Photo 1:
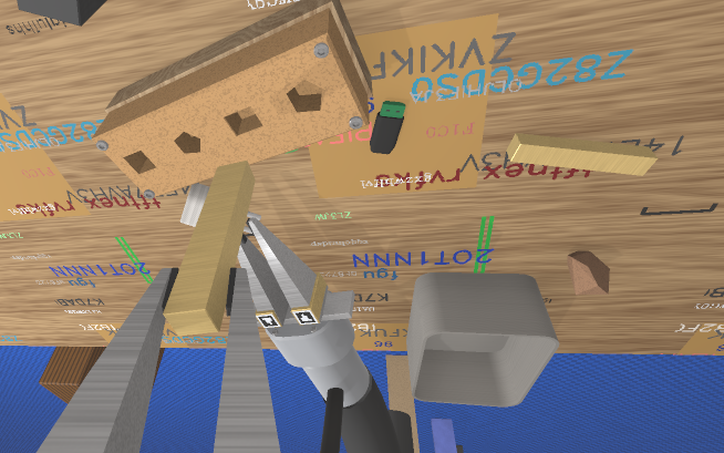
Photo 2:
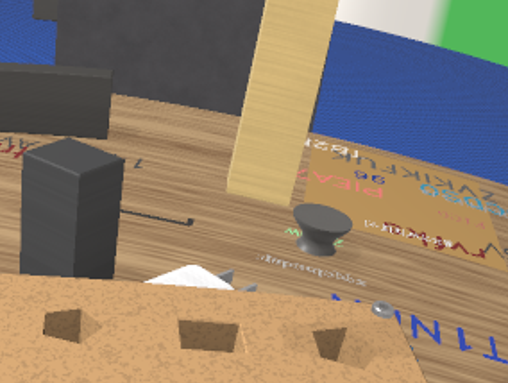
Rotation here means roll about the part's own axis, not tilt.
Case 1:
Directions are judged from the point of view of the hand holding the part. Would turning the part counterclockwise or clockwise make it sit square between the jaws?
clockwise

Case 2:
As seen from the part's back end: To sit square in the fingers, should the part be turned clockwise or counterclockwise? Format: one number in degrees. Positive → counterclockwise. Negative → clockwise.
-18

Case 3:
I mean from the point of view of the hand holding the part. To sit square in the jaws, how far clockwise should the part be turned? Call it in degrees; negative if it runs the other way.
18
